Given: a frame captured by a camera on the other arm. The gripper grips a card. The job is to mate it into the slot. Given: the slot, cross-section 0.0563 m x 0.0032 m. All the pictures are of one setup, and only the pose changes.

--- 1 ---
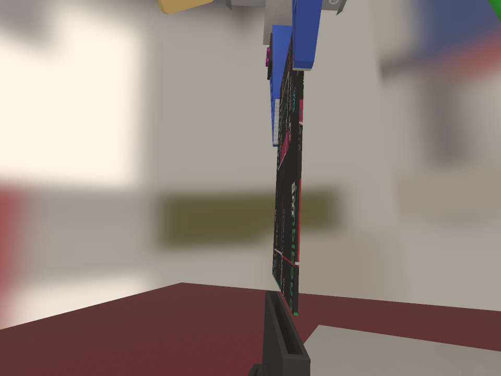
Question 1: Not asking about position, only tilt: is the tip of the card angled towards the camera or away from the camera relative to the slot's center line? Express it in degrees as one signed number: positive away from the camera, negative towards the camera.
0

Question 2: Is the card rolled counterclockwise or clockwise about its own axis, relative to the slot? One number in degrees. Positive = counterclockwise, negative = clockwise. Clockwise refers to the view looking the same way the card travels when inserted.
0

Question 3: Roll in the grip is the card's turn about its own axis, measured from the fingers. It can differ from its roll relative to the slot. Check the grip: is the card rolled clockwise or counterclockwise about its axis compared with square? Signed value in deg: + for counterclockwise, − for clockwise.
0
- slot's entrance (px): (279, 311)
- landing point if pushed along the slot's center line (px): (279, 311)

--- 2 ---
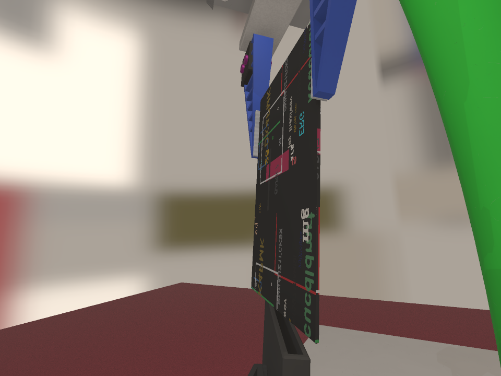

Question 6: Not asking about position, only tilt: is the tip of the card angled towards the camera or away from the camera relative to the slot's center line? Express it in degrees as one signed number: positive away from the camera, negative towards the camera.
0

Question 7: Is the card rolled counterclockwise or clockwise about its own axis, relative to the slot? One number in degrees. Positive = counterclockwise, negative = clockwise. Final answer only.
15

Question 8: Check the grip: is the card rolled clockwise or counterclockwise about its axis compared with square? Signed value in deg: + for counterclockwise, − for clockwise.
0
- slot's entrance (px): (279, 311)
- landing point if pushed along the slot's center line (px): (274, 309)

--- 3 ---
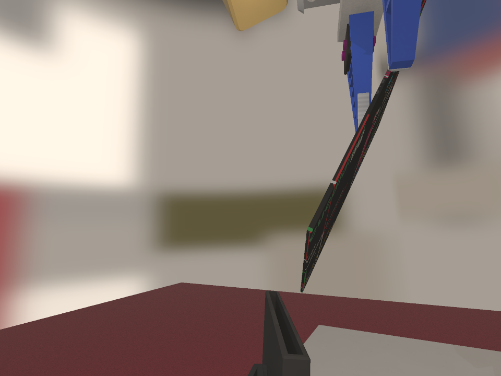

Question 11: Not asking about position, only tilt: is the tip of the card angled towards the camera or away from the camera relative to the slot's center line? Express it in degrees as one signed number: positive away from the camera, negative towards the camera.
-21

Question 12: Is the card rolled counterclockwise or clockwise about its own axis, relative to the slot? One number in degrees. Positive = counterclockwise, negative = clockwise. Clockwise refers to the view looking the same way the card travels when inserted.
-15

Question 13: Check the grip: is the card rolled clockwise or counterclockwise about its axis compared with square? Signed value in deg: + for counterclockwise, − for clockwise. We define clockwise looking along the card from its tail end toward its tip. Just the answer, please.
-5
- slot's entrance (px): (279, 311)
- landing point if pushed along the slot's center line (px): (302, 334)

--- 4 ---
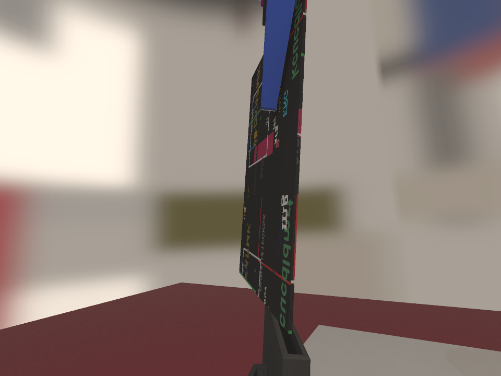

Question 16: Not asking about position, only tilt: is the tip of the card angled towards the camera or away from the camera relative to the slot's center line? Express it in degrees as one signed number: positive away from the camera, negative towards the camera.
4

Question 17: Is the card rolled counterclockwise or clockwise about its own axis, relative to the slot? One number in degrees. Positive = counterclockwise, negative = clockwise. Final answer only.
14

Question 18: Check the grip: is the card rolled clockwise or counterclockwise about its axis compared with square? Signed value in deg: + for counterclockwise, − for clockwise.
14
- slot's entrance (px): (279, 311)
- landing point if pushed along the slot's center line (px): (256, 310)

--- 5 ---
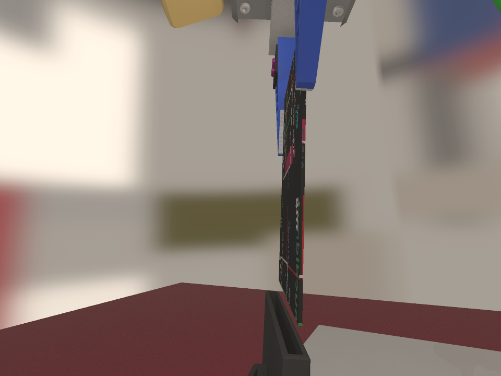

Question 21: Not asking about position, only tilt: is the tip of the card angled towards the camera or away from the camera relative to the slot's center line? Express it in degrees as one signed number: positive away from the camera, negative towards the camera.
0

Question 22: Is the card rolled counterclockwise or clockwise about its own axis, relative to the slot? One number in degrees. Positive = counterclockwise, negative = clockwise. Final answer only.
-2

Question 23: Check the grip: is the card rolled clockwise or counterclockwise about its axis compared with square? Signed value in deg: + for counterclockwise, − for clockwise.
0
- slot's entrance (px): (279, 311)
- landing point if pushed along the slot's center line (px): (286, 308)
